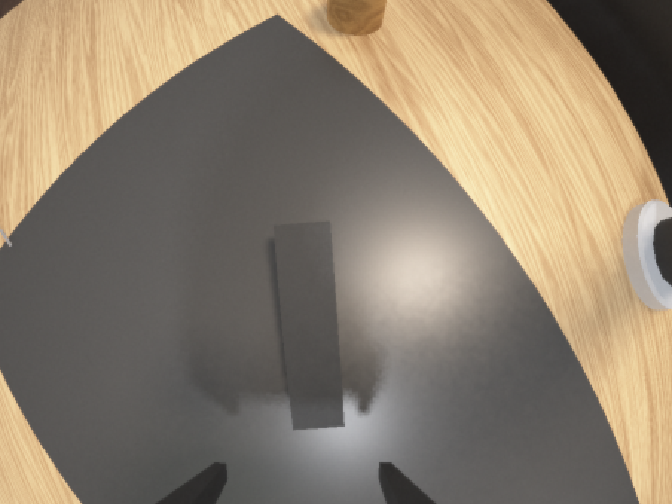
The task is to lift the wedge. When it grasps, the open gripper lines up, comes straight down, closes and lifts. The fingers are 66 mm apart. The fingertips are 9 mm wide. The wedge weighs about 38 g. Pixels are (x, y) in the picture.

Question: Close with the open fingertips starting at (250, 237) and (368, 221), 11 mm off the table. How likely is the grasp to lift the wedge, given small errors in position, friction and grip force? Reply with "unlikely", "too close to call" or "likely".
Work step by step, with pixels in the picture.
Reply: Way in: clear.
The fingers overlap it by 11 mm from their tips.
Width at the pads: 29 mm
Once gripped, the pads press on it head-on.
Weight: about 38 g
Center of mass: (308, 304), 41 mm horizontally from the middle of where it's gripped
The pads can hold that.
Answer: likely
